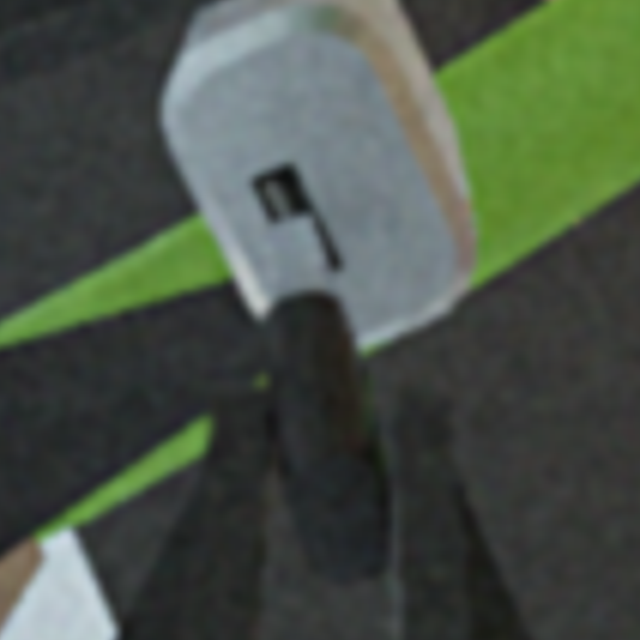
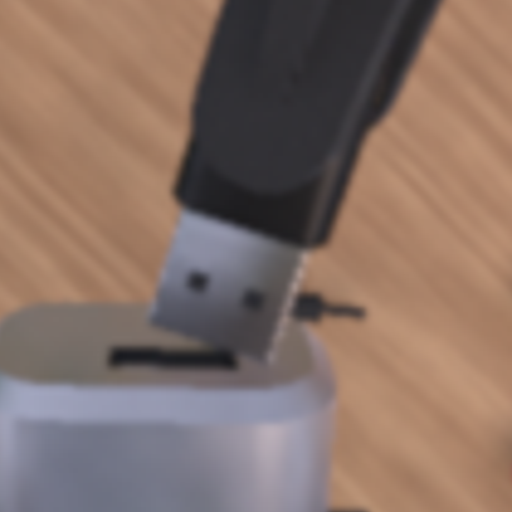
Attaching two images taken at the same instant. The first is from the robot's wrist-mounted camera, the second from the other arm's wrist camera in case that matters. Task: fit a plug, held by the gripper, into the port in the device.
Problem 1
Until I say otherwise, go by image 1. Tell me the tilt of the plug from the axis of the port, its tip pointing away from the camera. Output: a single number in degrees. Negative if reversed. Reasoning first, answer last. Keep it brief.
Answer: If it were straight, the plug would be seen about 24° from end-on
It's seen about 38° from end-on
Its back end leans 38 - 24 = 14° further from the camera, so its tip points nearer to the camera
So: -14
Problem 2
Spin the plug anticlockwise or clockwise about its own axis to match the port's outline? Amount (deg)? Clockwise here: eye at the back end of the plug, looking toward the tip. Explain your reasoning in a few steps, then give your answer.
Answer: Across its tip, its midline runs from (282, 273) to (327, 261)
Matched to the port, that would run from (283, 276) to (326, 258)
So it's rolled about 9° clockwise
So: 9 degrees anticlockwise
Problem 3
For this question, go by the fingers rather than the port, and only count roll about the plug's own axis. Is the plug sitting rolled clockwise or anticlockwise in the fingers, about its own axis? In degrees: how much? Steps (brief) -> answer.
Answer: Across its tip, its midline runs from (282, 273) to (327, 261)
Square in the fingers, that would run from (281, 268) to (328, 266)
So it's rolled about 16° anticlockwise
So: 16 degrees anticlockwise
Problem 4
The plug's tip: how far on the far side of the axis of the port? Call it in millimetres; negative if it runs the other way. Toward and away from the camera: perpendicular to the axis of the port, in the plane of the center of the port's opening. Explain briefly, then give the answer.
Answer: Image 1: tip at (305, 267), port at (296, 224)
Image 2: tip at (209, 336), port at (172, 358)
Let g be the gap along the axis, d the offset away from image 1's camera, and s the offset to the right in image 1
s ≈ 1.2 mm
In image 1 it looks 4.0 mm out along the axis: 0.39 g + 0.92 d - 0.01 s = 4.0
In image 2 it looks 2.1 mm out along the axis: 0.9 g - 0.21 d + 0.39 s = 2.1
Solving: g = 2.6 mm, d = 3.3 mm
So: 3.3
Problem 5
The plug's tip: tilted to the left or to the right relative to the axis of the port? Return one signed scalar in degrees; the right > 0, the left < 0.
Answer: -8
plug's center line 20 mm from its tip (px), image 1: (325, 415)
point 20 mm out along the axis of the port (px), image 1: (287, 317)
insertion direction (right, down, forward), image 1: [0.03, -0.24, 0.97]
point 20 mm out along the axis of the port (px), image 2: (177, 156)
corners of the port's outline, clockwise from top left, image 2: (109, 346), (236, 348), (239, 371), (107, 368)
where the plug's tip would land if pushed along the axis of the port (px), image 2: (209, 361)
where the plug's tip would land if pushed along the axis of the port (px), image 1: (306, 256)
